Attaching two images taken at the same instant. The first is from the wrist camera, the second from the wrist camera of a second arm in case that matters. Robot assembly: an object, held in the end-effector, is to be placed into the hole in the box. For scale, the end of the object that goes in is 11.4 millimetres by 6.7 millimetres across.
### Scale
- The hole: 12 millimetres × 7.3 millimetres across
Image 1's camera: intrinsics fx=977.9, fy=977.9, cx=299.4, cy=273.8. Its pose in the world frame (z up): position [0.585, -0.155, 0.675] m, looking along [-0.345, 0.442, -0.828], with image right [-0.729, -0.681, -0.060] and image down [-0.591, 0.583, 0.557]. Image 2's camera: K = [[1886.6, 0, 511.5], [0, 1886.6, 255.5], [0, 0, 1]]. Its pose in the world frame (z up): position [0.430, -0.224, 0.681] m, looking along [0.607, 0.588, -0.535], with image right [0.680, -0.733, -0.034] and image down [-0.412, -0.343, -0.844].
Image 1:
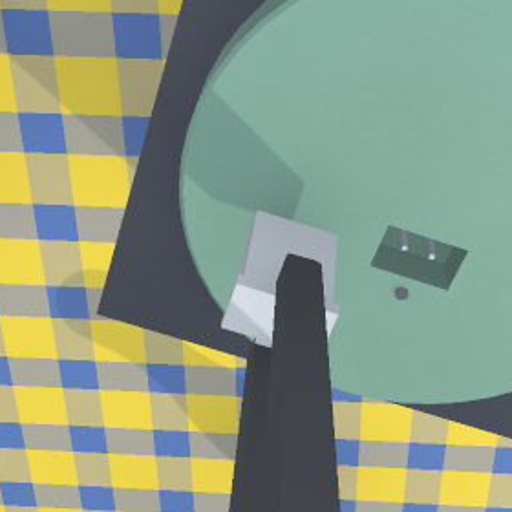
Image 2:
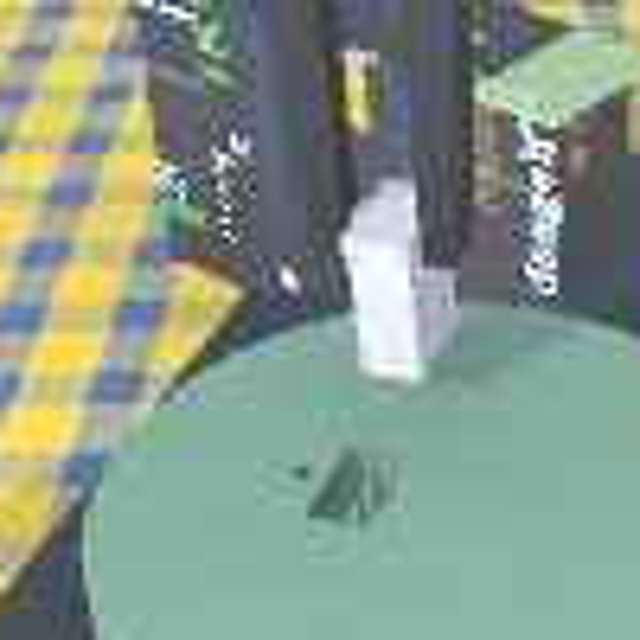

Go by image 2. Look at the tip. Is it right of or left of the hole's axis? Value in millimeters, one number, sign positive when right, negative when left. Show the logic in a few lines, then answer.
Tip at (411, 350), hole at (359, 485)
Gap along the axis ≈ 4.1 mm
Pushed straight in, it lands at (414, 380)
Its miss has a component of 63.1 px right
Scale that way ≈ 9.43 px/mm
Offset = 63.1 / 9.43 = 6.7 mm
Answer: +6.7
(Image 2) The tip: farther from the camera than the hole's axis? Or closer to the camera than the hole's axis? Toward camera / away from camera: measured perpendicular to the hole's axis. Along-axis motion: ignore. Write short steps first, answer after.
Image 2: tip at (411, 350), hole at (359, 485)
Image 1: tip at (290, 240), hole at (418, 258)
Let g be the gap along the axis, d the offset away from image 2's camera, and s the offset to the right in image 2
s ≈ 6.7 mm
In image 2 it looks 14.0 mm out along the axis: 0.78 g + 0.63 d - 0.01 s = 14.0
In image 1 it looks -17.2 mm across the axis (right is positive): -1.0 d + 0.02 s = -17.2
Solving: g = 4.0 mm, d = 17.3 mm
Answer: Farther
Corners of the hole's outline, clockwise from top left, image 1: (388, 224), (468, 250), (447, 290), (369, 265)
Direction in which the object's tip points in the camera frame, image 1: [0.07, -0.59, 0.81]
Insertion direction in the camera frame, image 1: [0.06, -0.56, 0.83]
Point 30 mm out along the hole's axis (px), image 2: (335, 236)
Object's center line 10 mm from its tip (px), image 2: (402, 273)
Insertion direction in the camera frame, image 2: [0.03, 0.84, 0.54]
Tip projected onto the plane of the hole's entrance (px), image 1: (292, 225)
